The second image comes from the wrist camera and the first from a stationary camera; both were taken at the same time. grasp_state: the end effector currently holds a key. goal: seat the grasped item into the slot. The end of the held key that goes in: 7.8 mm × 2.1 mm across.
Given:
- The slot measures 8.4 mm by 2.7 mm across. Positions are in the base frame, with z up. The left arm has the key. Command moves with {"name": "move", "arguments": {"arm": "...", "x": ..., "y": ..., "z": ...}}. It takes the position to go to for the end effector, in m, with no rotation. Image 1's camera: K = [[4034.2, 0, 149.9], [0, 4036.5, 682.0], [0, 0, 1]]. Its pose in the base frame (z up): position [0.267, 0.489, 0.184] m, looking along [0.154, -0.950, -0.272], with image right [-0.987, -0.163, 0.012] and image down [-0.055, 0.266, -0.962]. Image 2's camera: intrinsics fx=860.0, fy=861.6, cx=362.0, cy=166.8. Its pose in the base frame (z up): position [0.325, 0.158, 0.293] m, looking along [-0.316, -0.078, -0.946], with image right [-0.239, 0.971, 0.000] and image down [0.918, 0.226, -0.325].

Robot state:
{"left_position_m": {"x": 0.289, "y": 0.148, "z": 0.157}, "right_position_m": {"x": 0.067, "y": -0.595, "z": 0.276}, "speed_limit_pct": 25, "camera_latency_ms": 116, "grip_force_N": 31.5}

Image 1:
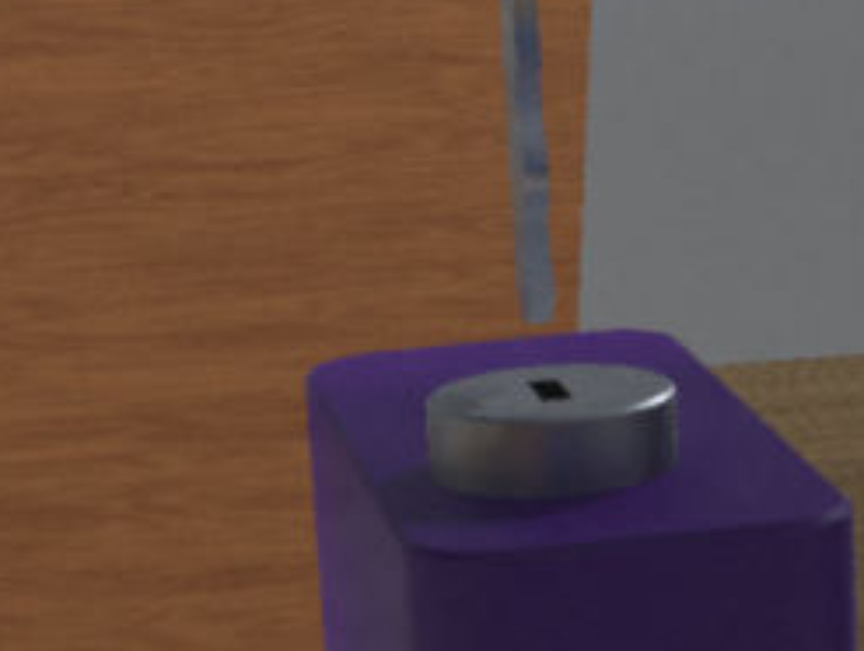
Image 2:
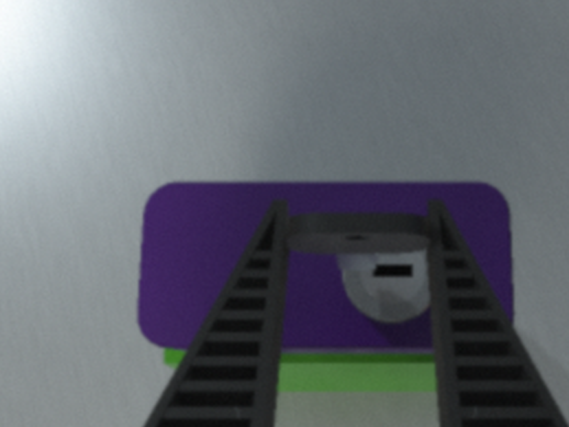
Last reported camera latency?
116 ms
